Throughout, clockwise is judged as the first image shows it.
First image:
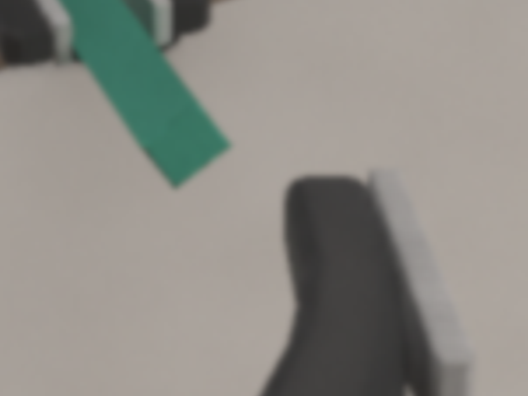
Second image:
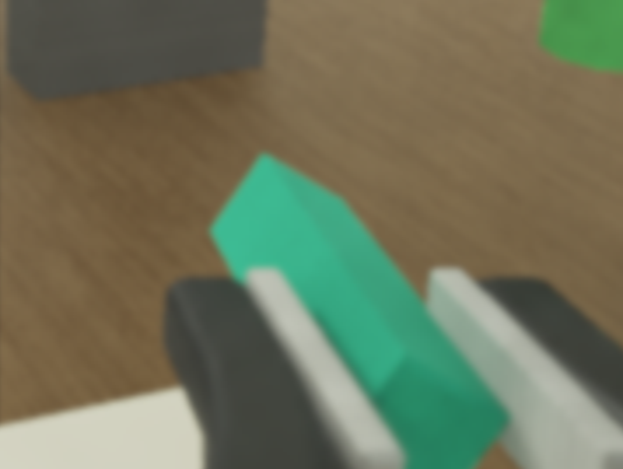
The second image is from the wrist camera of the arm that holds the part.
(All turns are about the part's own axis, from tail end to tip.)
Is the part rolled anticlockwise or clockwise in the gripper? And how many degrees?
anticlockwise, 31°

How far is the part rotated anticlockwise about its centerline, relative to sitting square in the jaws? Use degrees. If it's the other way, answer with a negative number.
31

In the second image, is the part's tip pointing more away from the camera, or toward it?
away
